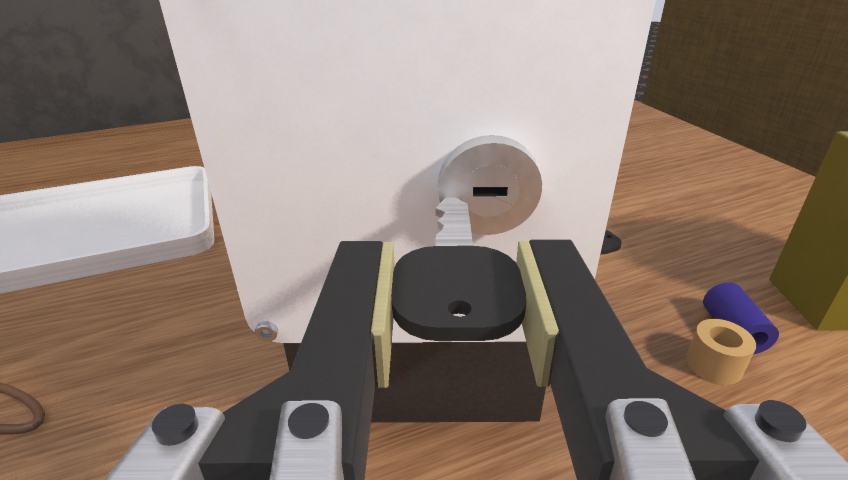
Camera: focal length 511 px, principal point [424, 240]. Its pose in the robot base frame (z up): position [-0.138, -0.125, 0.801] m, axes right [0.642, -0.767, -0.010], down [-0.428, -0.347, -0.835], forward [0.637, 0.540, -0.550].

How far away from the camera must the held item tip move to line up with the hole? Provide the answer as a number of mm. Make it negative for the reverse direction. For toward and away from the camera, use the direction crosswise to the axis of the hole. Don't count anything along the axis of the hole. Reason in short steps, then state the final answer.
Tip at [450, 201], hole at [490, 191]
Gap along the axis ≈ 0.2 mm
Pushed straight in, it lands at [450, 200]
Its miss has a component of 2.8 px further from the camera
Scale that way ≈ 3.79 px/mm
Offset = 2.8 / 3.79 = 0.7 mm
=> -0.7
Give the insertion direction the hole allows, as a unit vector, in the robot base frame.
[0.77, 0.64, 0.00]
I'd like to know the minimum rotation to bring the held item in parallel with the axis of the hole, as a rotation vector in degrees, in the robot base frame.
[0, 0, 0]
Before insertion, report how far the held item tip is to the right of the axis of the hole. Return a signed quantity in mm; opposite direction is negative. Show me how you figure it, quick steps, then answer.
Tip at [450, 201], hole at [490, 191]
Gap along the axis ≈ 0.2 mm
Pushed straight in, it lands at [450, 200]
Its miss has a component of 40.8 px to the left
Scale that way ≈ 4.34 px/mm
Offset = 40.8 / 4.34 = 9.4 mm
=> -9.4
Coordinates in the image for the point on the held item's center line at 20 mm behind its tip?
[454, 249]
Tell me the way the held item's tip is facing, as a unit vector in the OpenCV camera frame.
[0.00, -0.55, 0.84]
